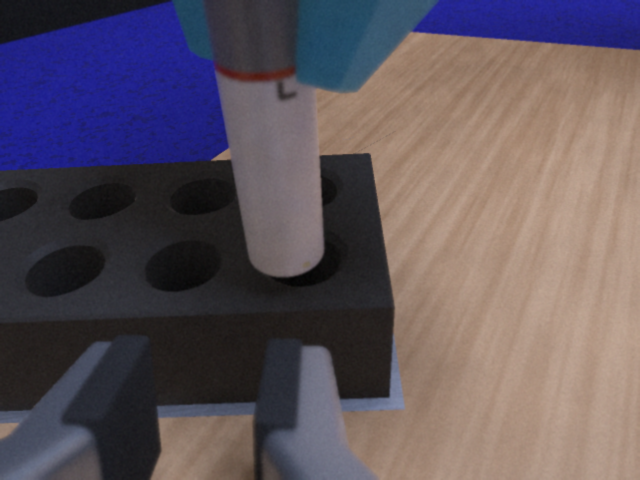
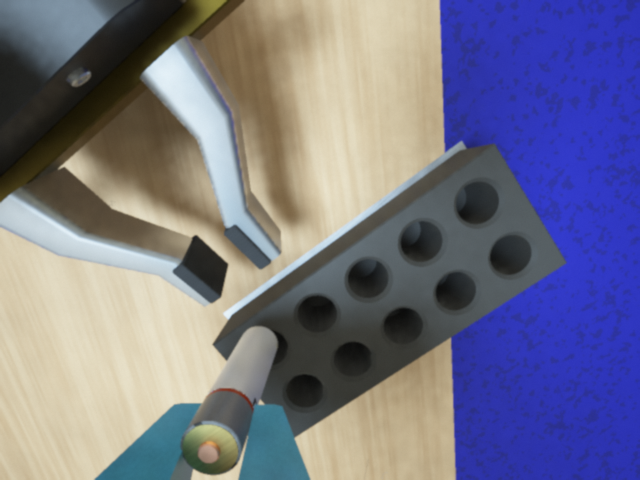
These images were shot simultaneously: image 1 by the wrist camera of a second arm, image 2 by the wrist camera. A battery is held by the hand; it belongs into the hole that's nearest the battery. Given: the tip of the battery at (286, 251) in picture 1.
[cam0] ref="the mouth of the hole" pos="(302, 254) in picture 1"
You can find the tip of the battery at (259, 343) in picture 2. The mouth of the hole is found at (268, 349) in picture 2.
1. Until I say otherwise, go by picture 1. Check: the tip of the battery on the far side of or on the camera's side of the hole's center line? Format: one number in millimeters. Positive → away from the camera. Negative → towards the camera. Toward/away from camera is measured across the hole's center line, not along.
-6.3
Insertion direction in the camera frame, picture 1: [0.05, 0.77, 0.64]
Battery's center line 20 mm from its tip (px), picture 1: (276, 163)
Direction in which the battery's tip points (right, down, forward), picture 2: [0.03, -0.16, 0.99]
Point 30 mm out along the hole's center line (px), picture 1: (289, 123)
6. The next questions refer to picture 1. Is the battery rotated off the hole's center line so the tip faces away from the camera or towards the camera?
Away
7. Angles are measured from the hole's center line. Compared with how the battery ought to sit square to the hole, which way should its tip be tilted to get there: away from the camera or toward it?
Toward it
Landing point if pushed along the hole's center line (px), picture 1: (289, 276)
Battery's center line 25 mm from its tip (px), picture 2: (241, 382)
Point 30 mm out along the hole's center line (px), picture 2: (252, 400)
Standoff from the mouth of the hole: 6.7 mm
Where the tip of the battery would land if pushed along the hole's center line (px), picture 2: (262, 334)
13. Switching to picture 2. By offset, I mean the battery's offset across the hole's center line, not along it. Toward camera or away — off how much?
5.7 mm toward the camera.
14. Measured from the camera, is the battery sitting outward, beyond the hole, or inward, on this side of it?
Inward
